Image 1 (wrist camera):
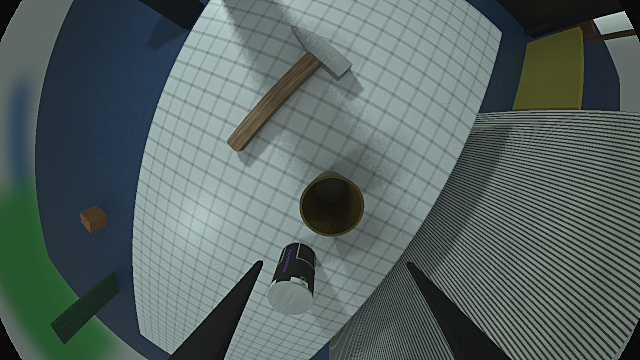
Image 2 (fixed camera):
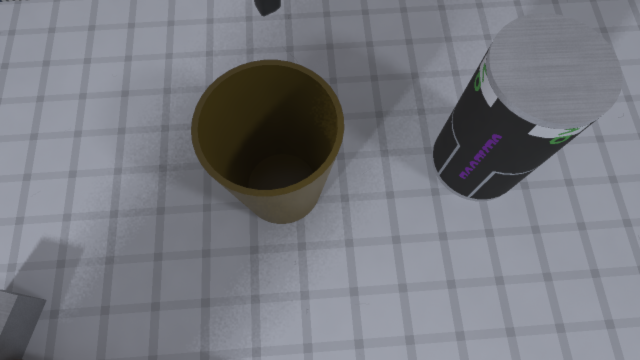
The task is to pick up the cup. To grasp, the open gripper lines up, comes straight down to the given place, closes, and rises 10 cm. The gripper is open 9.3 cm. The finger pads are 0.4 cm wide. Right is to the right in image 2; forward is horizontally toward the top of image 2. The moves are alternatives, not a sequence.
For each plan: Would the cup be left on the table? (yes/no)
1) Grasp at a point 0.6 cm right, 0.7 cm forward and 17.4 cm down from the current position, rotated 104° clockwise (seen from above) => no
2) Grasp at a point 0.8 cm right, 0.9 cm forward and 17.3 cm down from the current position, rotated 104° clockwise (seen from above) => no
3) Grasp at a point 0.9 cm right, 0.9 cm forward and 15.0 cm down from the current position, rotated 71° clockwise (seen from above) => no
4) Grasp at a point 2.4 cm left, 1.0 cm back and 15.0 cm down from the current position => yes
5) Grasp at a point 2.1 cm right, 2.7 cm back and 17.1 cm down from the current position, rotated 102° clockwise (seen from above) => yes
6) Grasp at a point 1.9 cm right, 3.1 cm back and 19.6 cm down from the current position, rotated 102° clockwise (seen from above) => yes
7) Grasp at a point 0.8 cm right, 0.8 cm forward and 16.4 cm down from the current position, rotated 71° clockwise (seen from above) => no
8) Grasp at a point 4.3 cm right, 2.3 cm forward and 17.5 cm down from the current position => yes
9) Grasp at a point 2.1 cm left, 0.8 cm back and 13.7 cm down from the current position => yes
